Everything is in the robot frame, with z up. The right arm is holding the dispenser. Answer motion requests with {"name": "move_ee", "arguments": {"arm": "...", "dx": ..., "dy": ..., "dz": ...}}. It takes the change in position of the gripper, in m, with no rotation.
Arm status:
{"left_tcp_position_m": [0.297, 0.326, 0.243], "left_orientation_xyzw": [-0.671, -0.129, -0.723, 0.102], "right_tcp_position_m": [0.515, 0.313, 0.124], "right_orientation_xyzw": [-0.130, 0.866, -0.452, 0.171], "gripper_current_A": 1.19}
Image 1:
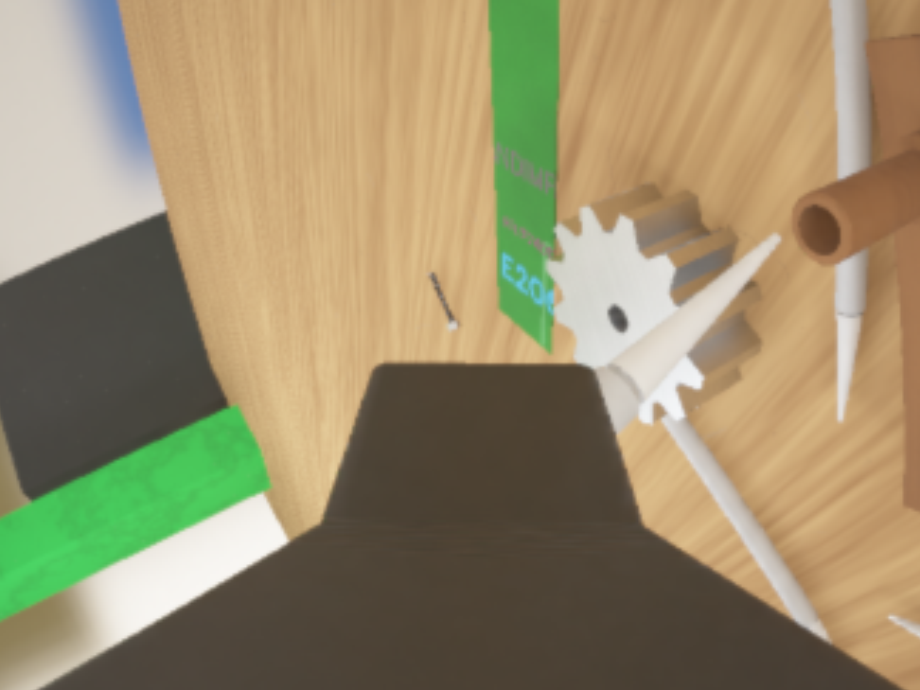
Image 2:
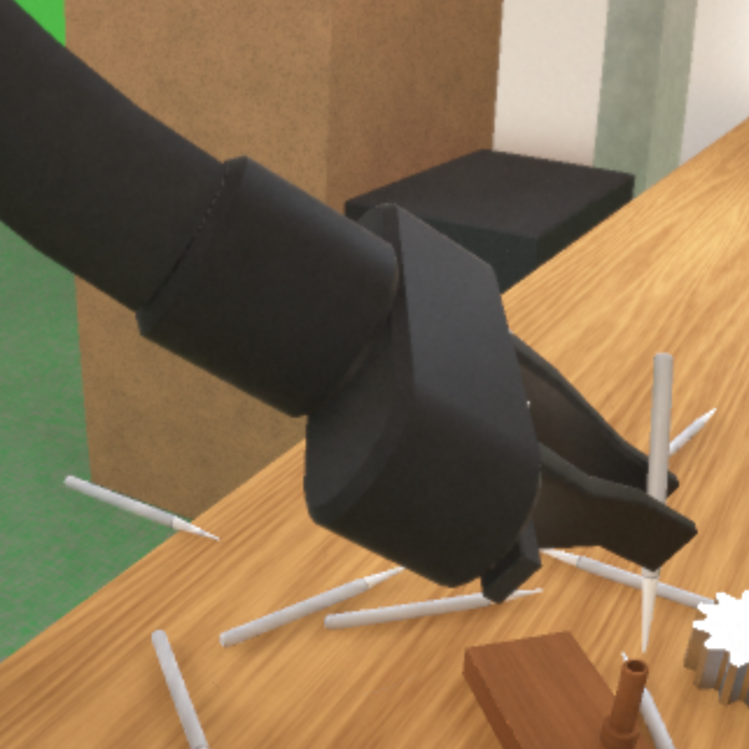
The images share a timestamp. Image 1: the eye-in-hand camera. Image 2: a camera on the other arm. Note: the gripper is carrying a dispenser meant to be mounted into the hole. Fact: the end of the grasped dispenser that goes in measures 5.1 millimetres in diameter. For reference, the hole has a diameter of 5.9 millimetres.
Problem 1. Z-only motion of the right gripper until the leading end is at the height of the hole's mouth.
{"name": "move_ee", "arguments": {"arm": "right", "dx": 0.000, "dy": 0.000, "dz": -0.006}}
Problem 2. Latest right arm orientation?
[-0.130, 0.866, -0.452, 0.171]
